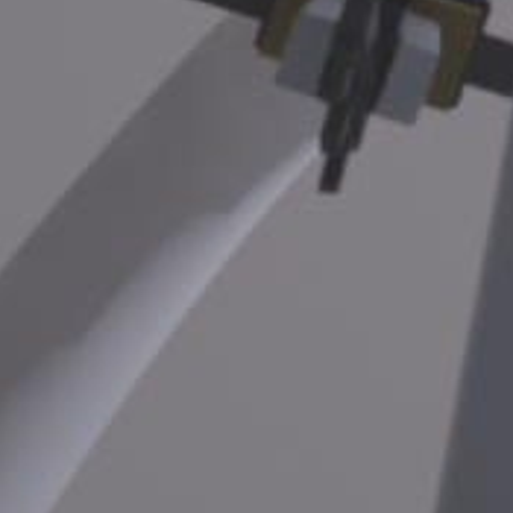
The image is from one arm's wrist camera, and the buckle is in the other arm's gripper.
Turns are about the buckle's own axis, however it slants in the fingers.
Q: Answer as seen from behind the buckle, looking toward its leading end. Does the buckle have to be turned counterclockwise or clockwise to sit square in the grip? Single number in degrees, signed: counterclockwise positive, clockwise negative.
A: 14
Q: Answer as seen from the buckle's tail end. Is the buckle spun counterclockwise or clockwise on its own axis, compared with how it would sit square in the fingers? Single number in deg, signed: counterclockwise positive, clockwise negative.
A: -14
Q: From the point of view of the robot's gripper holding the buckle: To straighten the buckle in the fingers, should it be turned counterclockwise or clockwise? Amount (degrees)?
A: counterclockwise, 14°
